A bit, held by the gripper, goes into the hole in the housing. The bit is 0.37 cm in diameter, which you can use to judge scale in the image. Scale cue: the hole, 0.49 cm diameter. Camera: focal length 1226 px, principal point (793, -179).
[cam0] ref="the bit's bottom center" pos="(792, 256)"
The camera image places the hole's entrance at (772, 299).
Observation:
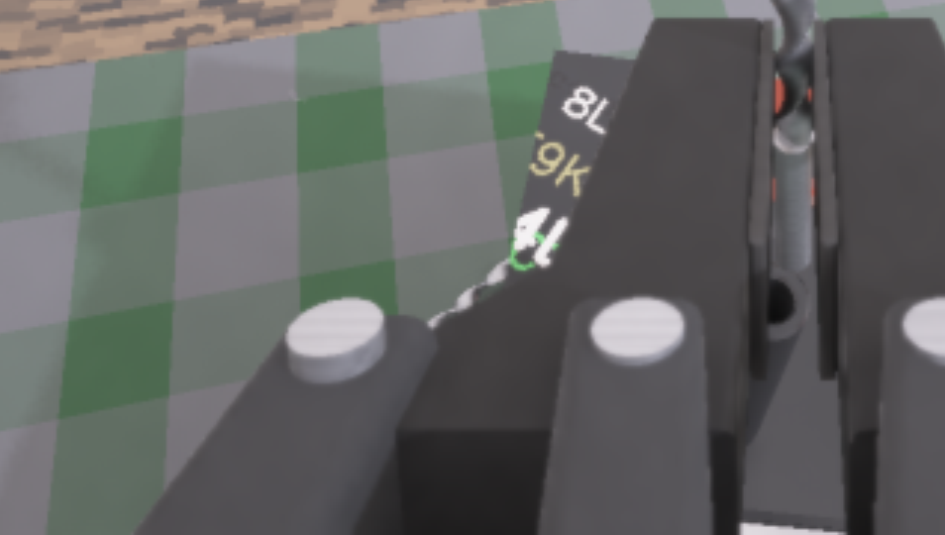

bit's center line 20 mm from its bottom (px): (792, 164)
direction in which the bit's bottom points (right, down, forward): [0.00, 0.69, 0.72]
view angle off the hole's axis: 24°
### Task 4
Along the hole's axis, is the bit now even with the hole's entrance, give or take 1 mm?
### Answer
no
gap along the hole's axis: 6.4 mm
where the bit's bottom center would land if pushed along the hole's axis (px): (783, 281)
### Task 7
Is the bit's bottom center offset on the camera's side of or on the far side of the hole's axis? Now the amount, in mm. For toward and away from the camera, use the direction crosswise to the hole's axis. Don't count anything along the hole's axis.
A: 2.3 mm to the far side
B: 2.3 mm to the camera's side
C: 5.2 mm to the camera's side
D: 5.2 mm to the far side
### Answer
A
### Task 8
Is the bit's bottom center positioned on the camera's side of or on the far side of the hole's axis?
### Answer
far side
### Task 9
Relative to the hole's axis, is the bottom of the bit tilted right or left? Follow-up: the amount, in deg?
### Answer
9° right
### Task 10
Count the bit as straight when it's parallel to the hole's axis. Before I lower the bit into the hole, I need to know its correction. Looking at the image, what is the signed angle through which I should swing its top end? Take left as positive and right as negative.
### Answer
-9°
